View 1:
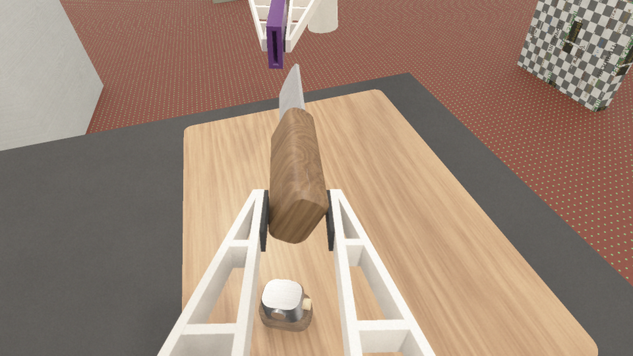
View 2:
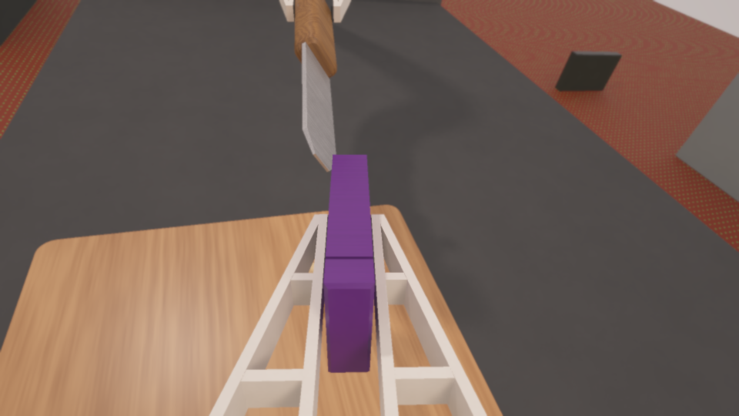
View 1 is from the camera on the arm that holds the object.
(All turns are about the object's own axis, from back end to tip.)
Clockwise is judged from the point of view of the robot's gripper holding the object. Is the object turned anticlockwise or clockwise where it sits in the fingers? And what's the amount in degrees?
clockwise, 27.9 degrees
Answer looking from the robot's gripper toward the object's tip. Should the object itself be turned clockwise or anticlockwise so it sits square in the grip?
anticlockwise
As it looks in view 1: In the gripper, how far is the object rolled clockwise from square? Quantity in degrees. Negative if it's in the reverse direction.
27.9
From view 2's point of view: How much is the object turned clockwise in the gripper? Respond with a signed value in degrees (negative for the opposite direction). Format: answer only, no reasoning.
-27.9
